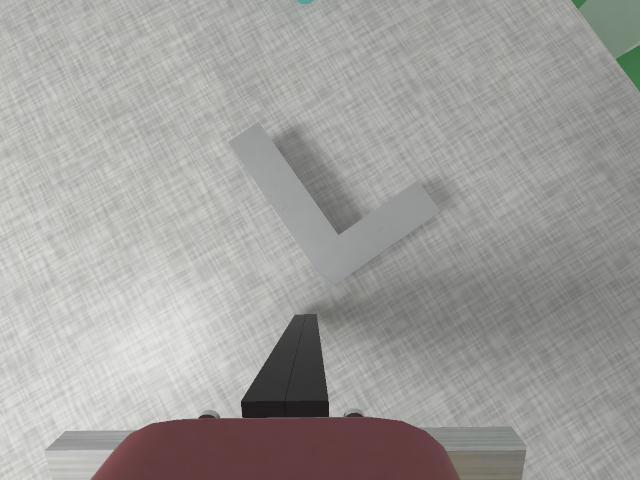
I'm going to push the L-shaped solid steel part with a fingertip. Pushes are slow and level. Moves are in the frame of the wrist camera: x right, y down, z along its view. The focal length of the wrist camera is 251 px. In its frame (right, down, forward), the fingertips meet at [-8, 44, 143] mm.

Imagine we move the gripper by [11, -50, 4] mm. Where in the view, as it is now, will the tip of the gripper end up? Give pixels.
[324, 230]

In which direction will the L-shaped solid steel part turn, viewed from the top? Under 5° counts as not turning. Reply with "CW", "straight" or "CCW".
CCW

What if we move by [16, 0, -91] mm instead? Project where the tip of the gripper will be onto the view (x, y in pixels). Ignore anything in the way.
[357, 453]

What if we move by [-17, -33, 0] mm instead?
[275, 259]

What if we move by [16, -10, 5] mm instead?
[333, 297]
